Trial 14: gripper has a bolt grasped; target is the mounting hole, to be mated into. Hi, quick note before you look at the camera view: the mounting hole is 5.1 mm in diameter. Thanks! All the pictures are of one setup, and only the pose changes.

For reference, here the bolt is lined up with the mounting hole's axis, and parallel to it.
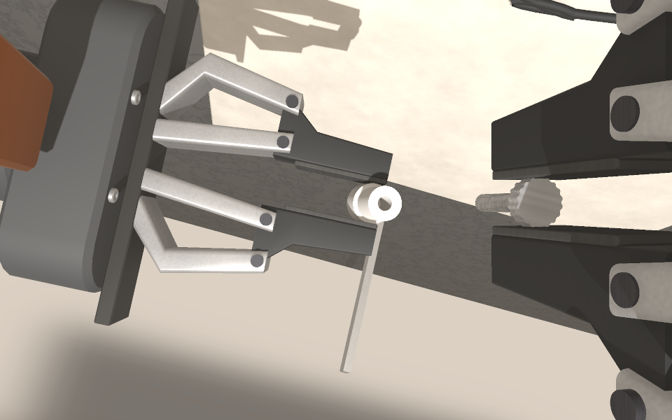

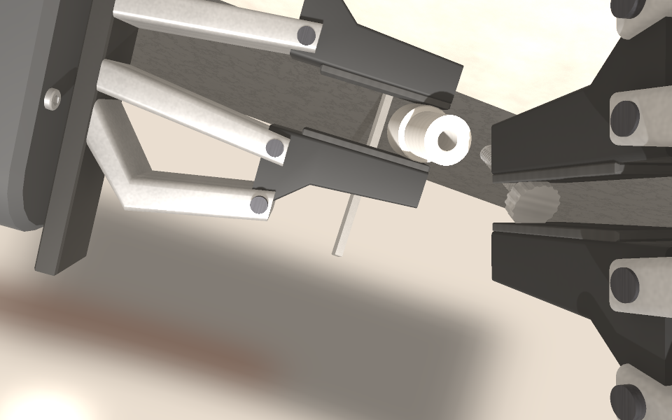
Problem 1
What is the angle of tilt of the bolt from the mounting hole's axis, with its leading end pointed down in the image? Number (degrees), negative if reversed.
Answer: -20
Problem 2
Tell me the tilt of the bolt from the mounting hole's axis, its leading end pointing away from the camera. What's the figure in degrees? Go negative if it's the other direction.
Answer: -5
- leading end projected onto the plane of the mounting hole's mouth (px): (463, 145)
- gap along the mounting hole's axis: 12 mm

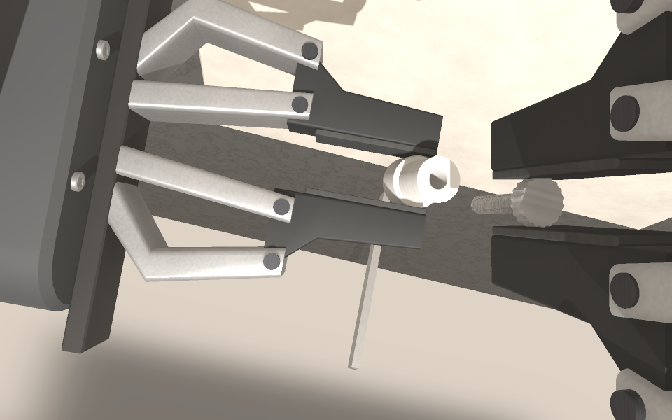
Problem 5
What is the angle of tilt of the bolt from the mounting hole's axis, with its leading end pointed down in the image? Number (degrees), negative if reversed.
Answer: 1
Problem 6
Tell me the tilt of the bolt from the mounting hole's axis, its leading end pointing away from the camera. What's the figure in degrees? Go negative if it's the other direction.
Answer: -4
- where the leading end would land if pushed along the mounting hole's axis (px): (439, 204)
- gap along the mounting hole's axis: 21 mm

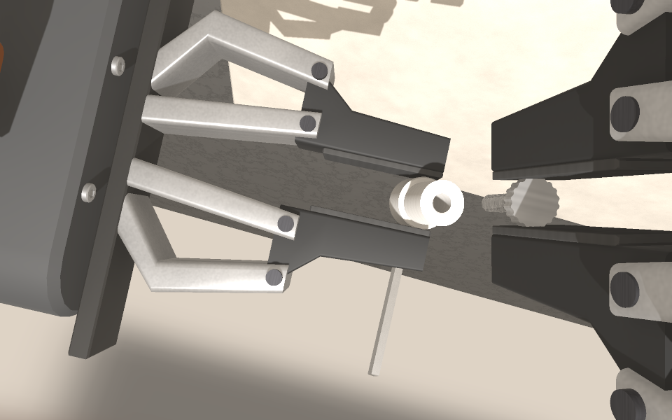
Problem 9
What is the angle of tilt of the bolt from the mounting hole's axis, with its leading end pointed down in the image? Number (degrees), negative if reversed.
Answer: 0
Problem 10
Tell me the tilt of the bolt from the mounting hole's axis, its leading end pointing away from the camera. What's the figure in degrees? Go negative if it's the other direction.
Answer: 4
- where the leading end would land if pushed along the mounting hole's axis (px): (453, 203)
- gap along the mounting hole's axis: 21 mm

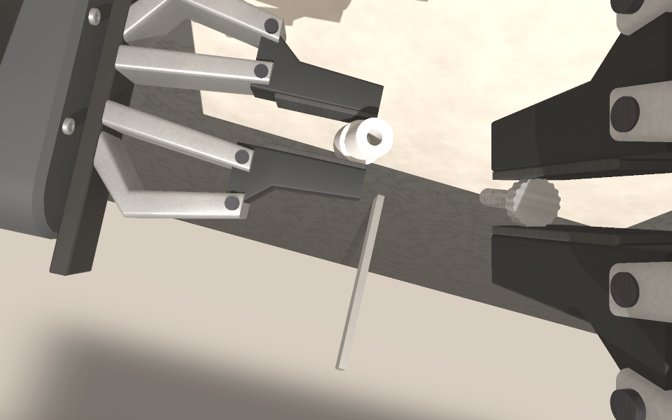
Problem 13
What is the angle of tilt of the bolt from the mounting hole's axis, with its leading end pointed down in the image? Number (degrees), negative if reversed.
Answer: -3
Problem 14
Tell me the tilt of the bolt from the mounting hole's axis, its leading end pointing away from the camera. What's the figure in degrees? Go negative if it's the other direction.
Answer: 5
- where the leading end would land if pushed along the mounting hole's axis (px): (406, 199)
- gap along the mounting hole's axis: 51 mm

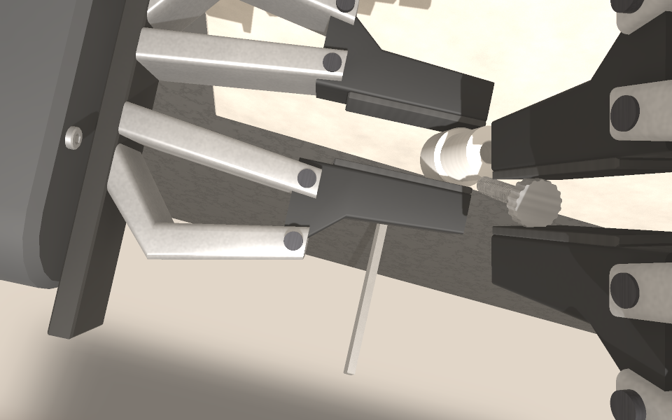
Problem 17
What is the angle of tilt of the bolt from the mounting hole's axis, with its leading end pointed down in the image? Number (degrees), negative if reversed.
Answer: -11
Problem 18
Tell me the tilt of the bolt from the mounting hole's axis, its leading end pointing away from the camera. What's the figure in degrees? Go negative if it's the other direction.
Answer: 2
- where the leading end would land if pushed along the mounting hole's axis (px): (483, 184)
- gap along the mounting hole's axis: 1 mm
